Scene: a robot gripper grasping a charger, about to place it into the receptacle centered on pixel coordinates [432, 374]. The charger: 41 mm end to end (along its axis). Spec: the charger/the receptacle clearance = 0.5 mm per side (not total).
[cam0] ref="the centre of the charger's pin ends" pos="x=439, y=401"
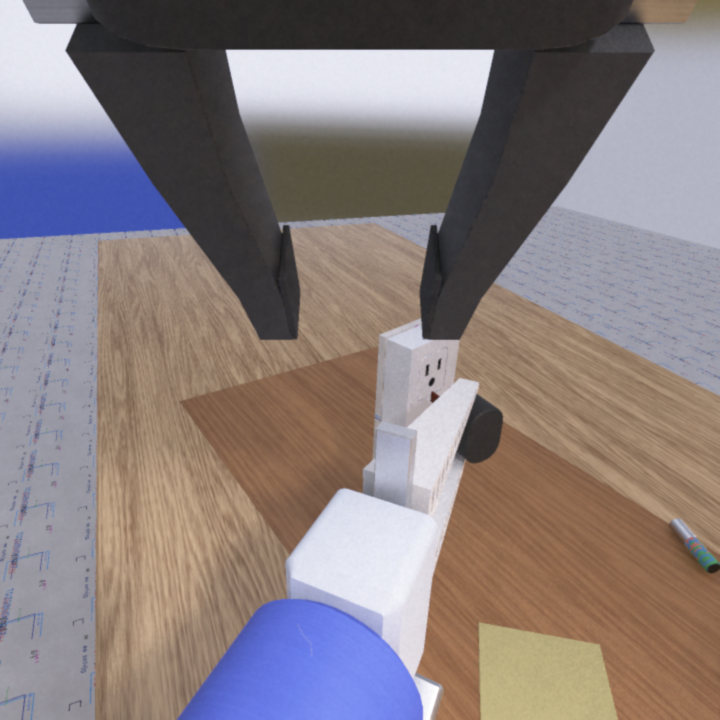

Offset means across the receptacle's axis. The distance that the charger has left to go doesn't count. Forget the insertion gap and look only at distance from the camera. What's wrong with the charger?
Too close to the camera.
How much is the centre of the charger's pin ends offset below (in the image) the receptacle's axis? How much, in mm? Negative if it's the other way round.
13.2
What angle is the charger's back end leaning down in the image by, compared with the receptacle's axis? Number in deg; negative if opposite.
9
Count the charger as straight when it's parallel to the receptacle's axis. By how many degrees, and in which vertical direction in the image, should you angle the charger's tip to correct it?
9° down
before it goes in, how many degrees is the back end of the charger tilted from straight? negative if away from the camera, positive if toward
+15°
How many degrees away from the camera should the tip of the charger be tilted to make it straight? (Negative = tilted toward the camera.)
-15°
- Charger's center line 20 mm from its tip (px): x=460, y=417
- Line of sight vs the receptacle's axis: 60°
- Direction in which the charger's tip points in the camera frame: [-0.47, -0.40, 0.79]
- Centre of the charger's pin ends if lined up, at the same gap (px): x=467, y=389
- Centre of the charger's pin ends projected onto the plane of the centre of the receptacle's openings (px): x=403, y=383
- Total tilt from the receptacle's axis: 17°
